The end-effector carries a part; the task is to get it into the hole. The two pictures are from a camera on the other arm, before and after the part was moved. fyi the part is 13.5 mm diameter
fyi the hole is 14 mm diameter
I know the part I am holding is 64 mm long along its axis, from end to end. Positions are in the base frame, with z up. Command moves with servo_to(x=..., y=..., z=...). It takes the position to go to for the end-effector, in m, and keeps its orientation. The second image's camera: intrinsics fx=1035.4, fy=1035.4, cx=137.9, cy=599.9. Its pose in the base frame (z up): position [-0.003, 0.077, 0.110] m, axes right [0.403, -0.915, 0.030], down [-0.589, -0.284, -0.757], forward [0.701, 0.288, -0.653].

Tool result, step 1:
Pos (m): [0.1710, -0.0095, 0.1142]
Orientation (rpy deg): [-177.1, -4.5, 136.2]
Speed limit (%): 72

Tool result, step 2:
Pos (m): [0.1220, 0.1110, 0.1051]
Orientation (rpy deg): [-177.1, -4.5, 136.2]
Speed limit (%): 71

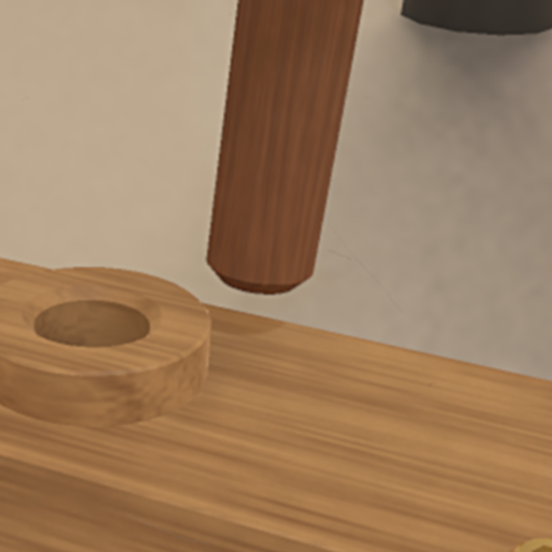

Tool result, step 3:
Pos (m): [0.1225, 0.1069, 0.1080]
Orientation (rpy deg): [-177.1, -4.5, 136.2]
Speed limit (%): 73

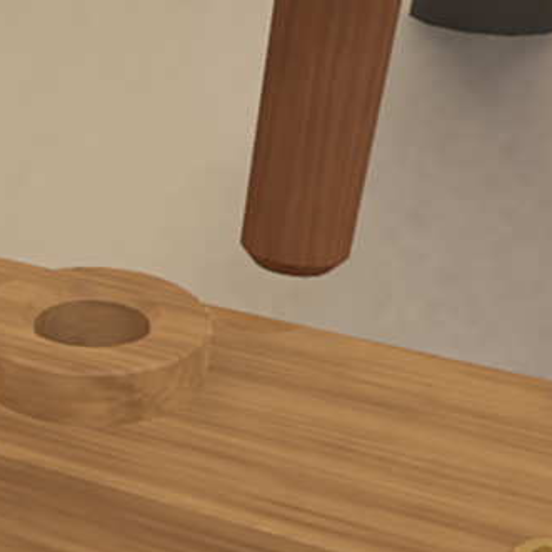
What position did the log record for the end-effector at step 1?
[0.1710, -0.0095, 0.1142]
